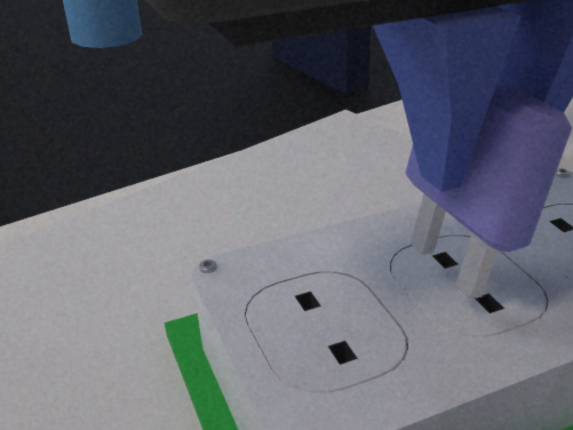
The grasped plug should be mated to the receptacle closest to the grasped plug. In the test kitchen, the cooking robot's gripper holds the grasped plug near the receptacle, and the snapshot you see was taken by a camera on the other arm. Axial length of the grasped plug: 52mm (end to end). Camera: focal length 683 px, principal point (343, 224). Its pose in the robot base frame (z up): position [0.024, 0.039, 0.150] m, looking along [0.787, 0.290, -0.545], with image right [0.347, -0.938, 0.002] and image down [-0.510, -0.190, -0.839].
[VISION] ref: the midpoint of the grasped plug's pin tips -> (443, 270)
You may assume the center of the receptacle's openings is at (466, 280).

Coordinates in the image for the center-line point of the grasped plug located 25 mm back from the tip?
(468, 186)

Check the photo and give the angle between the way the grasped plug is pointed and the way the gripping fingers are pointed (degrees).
13

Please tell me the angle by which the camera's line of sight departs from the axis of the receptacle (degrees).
53

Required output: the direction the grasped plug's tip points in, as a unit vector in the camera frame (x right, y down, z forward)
[-0.19, 0.88, 0.44]

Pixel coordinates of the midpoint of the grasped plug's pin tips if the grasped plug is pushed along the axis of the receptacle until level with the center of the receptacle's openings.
(441, 291)

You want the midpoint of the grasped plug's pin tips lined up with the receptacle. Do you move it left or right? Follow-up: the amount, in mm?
6.4 mm right

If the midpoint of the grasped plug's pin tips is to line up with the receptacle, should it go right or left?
Right

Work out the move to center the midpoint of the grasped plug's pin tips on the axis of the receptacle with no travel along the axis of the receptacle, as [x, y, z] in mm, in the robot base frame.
[7.2, -5.4, 0.0]

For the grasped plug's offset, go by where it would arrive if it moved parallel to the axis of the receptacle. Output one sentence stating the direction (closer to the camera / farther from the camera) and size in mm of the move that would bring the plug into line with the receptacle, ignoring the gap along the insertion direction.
Move it 6.3 mm farther from the camera.

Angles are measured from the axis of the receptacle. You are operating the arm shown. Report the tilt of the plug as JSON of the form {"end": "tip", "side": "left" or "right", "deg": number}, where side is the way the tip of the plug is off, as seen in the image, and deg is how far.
{"end": "tip", "side": "left", "deg": 9}

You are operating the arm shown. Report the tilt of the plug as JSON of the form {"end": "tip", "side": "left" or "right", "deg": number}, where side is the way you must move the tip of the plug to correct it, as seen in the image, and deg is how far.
{"end": "tip", "side": "right", "deg": 9}

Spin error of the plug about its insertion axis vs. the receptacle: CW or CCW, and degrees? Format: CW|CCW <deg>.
CCW 2

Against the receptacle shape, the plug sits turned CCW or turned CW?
CCW

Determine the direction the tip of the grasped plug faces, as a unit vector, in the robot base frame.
[-0.17, 0.14, -0.98]

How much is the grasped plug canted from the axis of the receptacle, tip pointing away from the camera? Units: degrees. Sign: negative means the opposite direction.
-8

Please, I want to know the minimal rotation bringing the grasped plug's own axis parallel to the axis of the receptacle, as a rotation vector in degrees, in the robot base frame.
[-8, -10, 0]

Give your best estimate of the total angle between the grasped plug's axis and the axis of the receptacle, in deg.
13
